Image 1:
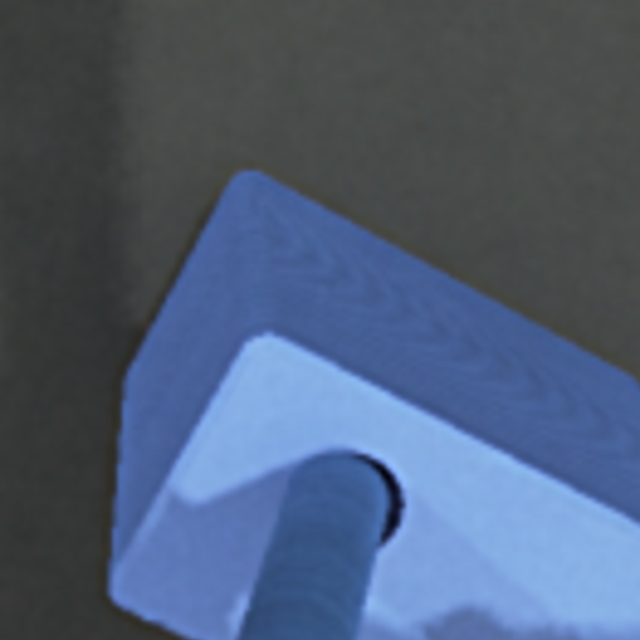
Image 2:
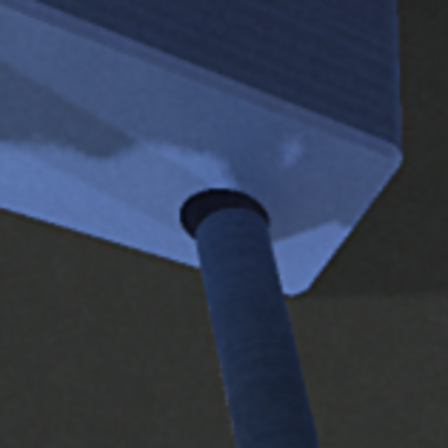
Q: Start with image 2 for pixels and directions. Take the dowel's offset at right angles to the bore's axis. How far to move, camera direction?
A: 1.3 mm toward the camera.
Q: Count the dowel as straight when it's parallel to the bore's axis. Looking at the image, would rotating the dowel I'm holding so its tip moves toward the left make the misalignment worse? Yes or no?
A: Yes
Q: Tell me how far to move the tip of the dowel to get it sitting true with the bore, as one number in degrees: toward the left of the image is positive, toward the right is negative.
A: -11°
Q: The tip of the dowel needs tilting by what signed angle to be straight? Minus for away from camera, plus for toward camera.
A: +4°
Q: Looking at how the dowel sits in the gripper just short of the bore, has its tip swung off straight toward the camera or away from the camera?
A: Its tip has swung 4° away from the camera.
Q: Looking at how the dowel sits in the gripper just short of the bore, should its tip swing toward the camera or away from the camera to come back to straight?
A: Its tip should swing 4° toward the camera.
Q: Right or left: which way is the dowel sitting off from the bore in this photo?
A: right
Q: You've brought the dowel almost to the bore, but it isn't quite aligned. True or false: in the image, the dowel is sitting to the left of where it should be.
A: False
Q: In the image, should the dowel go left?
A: Yes
